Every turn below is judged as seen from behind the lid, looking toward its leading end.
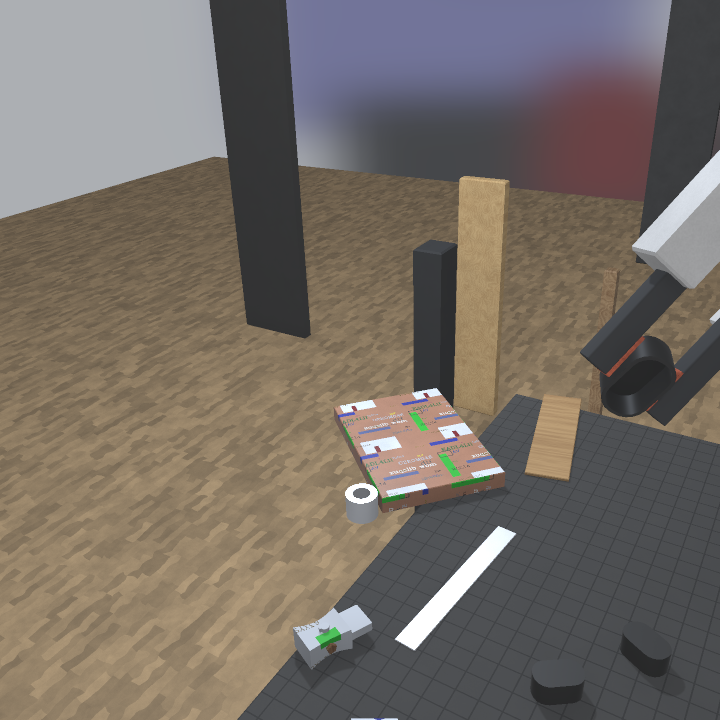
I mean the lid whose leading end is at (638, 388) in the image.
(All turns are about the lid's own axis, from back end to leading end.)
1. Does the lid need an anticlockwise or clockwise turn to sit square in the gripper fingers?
anticlockwise
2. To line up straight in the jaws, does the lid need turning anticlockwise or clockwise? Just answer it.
anticlockwise
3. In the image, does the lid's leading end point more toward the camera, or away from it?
toward
